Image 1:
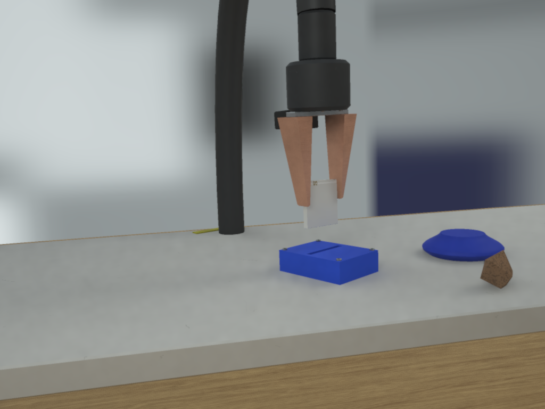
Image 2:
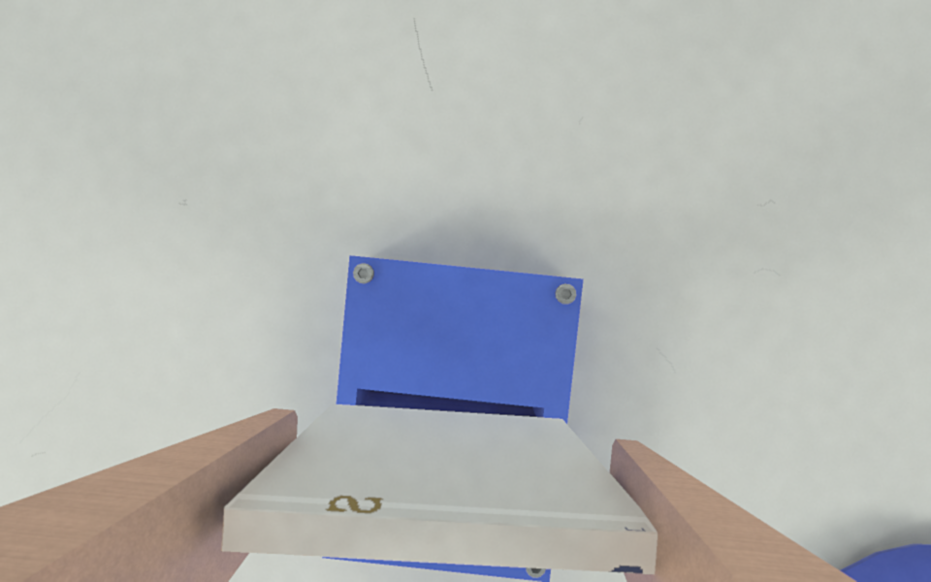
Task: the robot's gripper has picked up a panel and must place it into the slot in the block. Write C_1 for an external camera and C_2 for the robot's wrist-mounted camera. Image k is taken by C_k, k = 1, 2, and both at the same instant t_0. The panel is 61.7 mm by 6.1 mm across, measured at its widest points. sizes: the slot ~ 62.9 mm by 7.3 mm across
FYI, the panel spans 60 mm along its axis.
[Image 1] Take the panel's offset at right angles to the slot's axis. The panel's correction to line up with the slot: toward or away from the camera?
Toward
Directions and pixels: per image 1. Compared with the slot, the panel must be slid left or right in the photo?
Right
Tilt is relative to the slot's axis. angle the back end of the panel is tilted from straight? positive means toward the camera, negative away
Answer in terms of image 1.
-4°
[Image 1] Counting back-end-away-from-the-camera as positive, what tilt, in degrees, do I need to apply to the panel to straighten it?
-4 degrees
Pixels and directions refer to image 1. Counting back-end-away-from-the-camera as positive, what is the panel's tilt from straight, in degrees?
4 degrees
